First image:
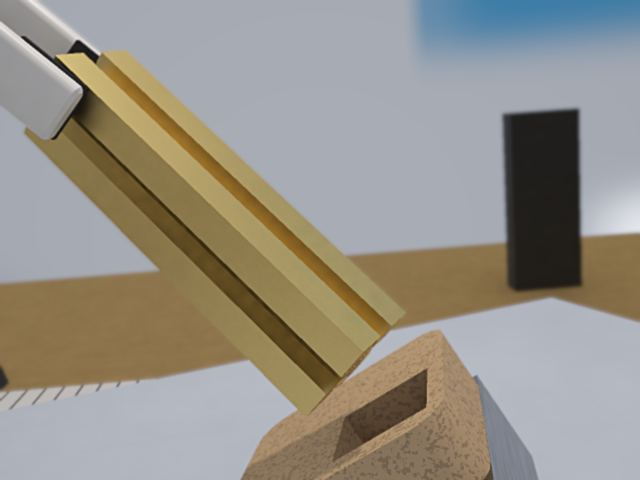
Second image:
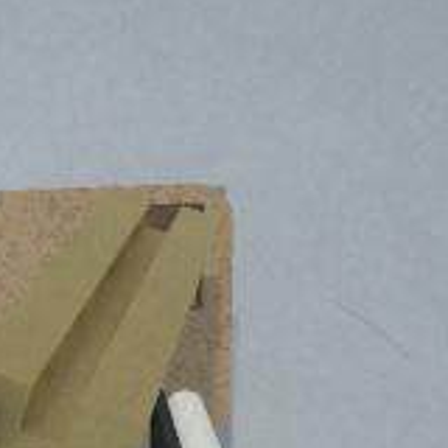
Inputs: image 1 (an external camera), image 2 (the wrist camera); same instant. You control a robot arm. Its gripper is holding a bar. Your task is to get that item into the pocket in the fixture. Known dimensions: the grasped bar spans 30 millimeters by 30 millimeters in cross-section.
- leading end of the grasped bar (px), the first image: [357, 363]
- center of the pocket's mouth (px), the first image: [382, 412]
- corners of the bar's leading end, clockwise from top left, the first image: [363, 351], [406, 312], [351, 373], [305, 417]
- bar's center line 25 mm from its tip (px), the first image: [295, 304]
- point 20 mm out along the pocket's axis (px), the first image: [343, 356]
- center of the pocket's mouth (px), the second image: [150, 258]
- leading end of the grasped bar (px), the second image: [151, 252]
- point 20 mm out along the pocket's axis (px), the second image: [153, 259]
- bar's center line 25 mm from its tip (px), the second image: [135, 280]
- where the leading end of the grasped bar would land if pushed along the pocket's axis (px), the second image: [148, 251]
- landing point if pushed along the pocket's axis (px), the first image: [388, 408]

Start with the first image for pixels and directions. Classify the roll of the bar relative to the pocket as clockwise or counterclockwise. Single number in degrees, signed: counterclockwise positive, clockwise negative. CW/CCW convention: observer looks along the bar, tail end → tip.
-19

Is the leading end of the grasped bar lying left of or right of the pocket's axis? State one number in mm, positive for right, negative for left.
2.0

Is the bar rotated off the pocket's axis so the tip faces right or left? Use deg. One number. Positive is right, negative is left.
11

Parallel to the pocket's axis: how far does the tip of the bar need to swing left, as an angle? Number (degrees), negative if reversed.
11

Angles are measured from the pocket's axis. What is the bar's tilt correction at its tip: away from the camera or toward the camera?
The tip needs 16° away from the camera.

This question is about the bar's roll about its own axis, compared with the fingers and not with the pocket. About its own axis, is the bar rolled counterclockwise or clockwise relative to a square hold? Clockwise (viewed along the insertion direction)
clockwise

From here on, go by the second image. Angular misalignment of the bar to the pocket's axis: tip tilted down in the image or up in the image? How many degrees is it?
16 degrees up

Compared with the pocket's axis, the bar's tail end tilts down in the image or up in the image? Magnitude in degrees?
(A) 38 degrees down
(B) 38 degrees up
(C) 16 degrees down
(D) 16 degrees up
C

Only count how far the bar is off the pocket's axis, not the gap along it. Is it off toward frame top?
Yes

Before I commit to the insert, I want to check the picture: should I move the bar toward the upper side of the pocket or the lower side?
Move it toward the lower side in the picture.
